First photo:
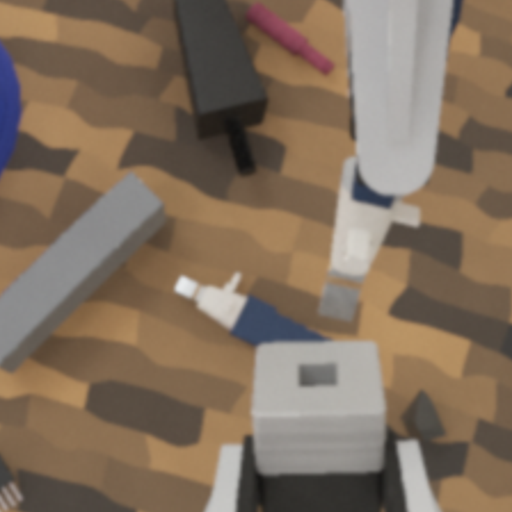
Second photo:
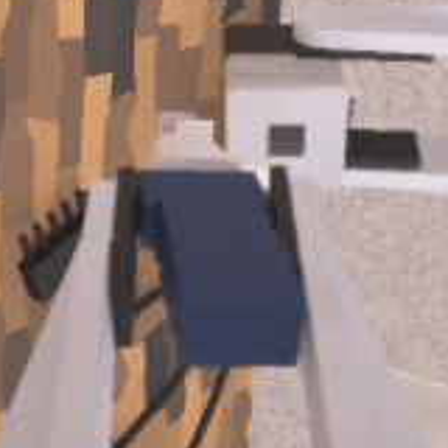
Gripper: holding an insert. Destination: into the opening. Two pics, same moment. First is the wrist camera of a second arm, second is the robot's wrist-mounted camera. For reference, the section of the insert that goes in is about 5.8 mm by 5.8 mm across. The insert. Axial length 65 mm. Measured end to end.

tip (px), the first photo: (336, 308)
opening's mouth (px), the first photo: (317, 374)
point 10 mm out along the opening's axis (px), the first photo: (316, 320)
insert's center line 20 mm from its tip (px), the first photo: (363, 212)
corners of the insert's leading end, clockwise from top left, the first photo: (321, 295), (353, 302), (351, 322), (318, 315)
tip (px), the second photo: (175, 128)
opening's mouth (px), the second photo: (286, 140)
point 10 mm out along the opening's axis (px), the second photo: (291, 175)
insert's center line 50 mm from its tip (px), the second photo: (221, 268)
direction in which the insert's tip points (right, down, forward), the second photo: [-0.24, -0.29, 0.92]
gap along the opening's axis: 1.2 mm
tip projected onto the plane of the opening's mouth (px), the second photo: (175, 124)
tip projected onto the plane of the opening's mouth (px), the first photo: (336, 314)
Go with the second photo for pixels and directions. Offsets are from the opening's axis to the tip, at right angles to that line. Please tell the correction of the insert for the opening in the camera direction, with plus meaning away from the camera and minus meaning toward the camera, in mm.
+4.4 mm
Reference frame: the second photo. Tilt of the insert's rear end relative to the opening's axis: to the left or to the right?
right
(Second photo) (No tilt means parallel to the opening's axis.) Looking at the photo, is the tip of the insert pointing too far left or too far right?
It's pointing too far left.
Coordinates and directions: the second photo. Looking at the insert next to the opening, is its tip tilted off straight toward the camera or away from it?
Its tip is tilted off away from the camera.
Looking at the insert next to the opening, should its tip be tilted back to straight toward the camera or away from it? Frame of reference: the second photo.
Its tip should be tilted back toward the camera.
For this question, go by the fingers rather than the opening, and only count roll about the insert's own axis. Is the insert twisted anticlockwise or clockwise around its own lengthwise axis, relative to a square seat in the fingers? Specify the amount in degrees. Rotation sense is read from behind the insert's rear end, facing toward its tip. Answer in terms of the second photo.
clockwise, 5°
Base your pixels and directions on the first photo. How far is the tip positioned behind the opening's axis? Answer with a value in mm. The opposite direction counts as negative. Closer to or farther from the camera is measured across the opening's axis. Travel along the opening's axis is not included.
18.4
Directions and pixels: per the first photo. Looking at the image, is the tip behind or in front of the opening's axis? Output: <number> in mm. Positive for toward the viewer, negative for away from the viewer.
-18.4
